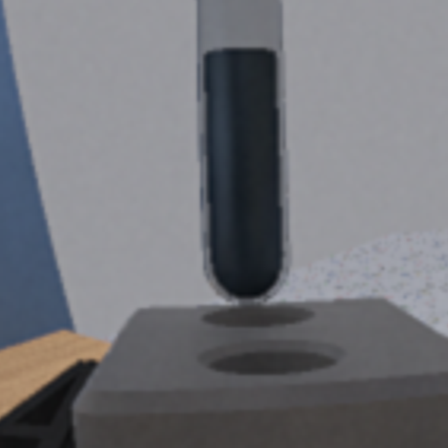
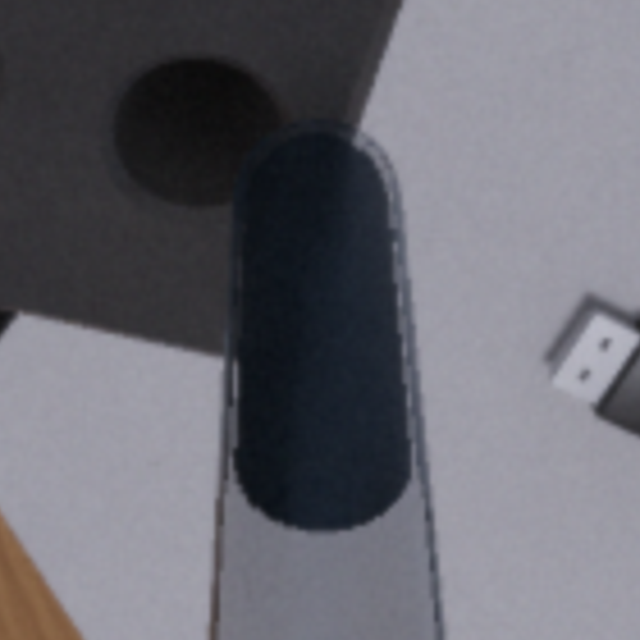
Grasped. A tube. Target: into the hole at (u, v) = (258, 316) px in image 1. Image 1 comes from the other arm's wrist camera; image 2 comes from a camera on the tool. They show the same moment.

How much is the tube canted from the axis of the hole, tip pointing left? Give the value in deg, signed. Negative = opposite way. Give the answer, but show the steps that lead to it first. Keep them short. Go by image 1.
Tip at (248, 304)
50 mm back along its center line: (239, 17)
If it were straight, that would be at (239, 17)
The difference has a component of 0.0 px right
At about 5.7 px/mm, that's 0.0 / 5.7 = 0.0 mm
Its back end leans asin(0.0 / 50) = 0° that way
Answer: 0
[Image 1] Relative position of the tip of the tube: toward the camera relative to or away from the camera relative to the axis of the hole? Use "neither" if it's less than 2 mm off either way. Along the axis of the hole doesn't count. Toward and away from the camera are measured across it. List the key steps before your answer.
Image 1: tip at (248, 304), hole at (258, 316)
Image 2: tip at (315, 161), hole at (196, 141)
Let g be the gap along the axis, d the offset away from image 1's camera, and s the offset to the right in image 1
s ≈ -1.5 mm
In image 1 it looks 2.1 mm out along the axis: 0.98 g + 0.18 d = 2.1
In image 2 it looks 11.1 mm across the axis (right is positive): 0.98 d - 0.21 s = 11.1
Solving: g = 0.1 mm, d = 11.0 mm
Answer: away
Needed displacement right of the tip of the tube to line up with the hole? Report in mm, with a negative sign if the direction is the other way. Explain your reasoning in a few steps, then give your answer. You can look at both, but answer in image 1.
Tip at (248, 304), hole at (258, 316)
Gap along the axis ≈ 0.1 mm
Pushed straight in, it lands at (248, 305)
Its miss has a component of 9.1 px left
Scale that way ≈ 6.03 px/mm
Offset = 9.1 / 6.03 = 1.5 mm
Answer: 1.5
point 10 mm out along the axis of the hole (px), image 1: (255, 253)
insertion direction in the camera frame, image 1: [0.03, 1.00, -0.01]
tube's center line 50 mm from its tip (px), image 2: (324, 528)
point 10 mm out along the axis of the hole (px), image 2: (191, 198)
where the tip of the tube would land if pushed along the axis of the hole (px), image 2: (315, 161)
